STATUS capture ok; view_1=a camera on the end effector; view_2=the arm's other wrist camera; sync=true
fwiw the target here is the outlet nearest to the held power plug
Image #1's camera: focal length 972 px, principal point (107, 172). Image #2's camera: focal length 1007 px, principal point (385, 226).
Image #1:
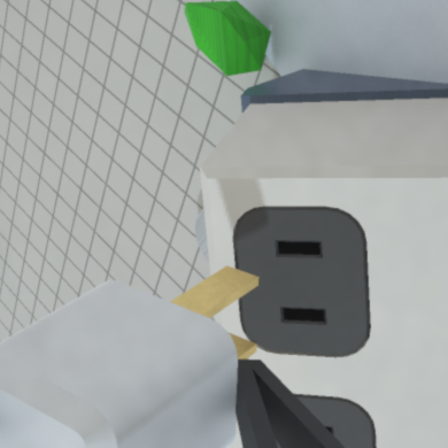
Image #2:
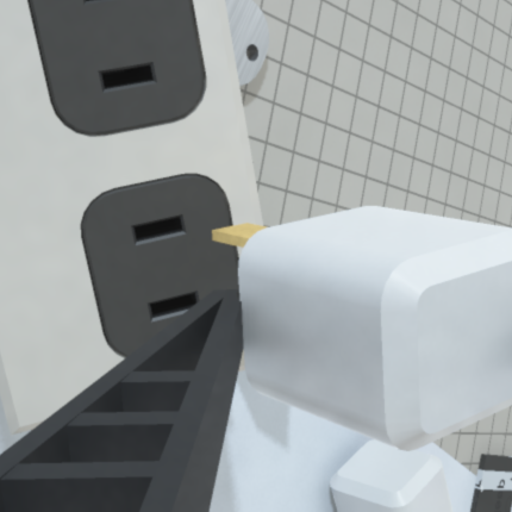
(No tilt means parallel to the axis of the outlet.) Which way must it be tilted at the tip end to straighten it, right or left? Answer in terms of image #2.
right

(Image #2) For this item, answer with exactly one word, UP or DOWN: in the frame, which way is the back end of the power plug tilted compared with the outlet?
UP

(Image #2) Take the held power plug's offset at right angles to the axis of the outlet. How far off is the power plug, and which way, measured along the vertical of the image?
1.3 mm toward the top

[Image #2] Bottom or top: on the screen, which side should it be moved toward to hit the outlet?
bottom

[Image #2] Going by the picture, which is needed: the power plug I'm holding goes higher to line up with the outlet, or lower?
lower

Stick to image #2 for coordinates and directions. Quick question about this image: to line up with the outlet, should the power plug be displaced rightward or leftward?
It should be displaced leftward.

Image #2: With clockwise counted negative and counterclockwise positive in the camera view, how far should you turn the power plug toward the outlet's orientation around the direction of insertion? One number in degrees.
+7°

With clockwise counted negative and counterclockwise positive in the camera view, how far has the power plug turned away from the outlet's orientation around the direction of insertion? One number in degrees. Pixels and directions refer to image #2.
-7°
